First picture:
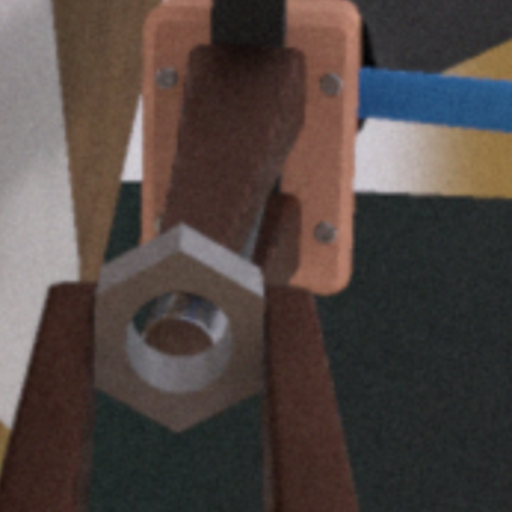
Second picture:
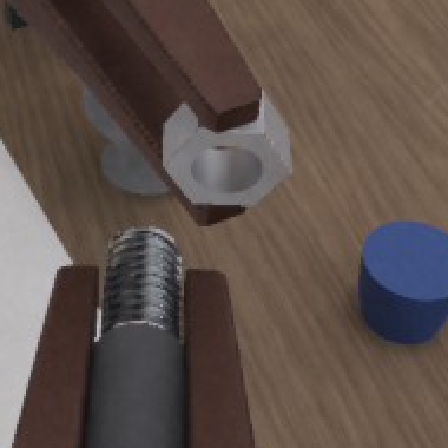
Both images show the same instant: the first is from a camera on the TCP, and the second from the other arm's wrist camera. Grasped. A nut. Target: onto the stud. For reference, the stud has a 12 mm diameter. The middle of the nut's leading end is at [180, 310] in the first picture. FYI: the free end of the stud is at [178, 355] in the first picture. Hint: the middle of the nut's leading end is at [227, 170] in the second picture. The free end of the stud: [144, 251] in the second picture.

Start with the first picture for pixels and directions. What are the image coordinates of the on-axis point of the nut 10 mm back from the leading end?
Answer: [179, 341]
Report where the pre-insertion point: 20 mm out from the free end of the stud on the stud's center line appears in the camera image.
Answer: [156, 420]
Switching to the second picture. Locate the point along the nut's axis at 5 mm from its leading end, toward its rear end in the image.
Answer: [226, 148]
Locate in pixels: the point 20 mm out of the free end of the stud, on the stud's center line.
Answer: [148, 167]
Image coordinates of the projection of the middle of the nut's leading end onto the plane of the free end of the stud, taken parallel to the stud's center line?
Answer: [230, 244]
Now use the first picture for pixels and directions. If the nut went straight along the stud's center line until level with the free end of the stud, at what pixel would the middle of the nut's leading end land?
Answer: [197, 263]
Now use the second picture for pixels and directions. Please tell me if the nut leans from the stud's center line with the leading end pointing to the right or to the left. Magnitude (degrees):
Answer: 0 degrees
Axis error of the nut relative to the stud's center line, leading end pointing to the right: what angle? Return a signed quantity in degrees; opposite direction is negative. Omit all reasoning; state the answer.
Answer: 0
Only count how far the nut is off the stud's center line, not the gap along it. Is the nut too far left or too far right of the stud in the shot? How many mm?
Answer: Right, 14 mm
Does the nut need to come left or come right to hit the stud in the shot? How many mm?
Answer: Left, 14 mm
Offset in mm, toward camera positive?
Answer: 2 mm
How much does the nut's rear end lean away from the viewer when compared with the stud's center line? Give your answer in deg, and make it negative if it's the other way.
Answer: -7
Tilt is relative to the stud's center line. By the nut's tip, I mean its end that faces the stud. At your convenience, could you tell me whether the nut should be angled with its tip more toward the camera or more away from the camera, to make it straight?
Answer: Toward
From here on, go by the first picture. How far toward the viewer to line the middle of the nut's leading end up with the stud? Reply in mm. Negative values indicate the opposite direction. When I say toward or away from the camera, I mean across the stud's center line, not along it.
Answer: -14
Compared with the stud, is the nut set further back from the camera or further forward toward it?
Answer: Further forward
